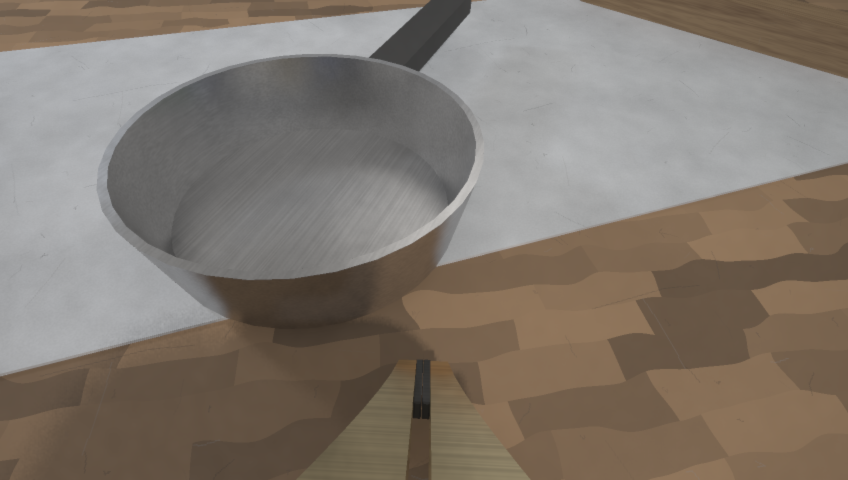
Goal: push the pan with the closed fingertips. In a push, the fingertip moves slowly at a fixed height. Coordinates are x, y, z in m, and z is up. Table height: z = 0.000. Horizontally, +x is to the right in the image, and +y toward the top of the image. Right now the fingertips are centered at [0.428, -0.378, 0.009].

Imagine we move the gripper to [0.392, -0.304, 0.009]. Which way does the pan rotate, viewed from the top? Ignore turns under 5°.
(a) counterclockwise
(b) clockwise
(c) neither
c
